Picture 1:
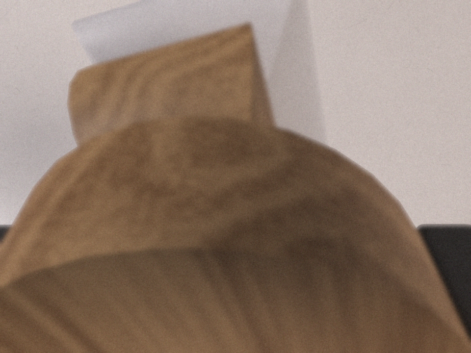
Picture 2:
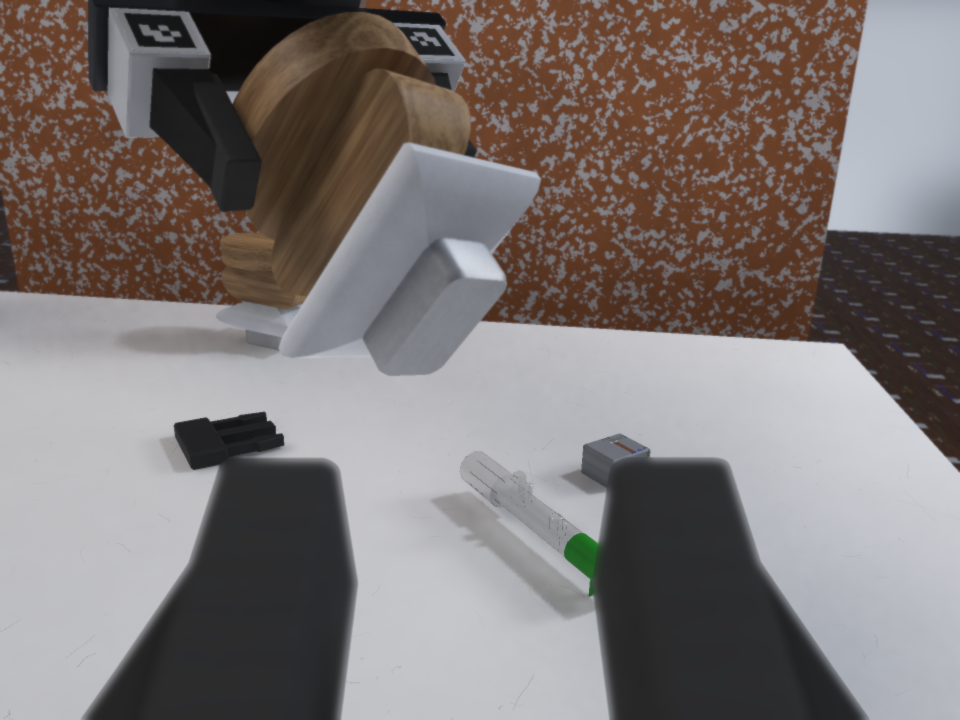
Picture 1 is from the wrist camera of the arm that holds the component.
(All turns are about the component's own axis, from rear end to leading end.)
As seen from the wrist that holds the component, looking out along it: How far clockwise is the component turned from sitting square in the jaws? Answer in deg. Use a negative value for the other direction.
-15.3

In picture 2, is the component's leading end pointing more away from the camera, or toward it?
Toward

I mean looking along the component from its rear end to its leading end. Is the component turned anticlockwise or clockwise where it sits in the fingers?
Anticlockwise

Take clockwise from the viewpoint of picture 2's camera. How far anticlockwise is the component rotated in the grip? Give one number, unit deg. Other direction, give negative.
-15.3
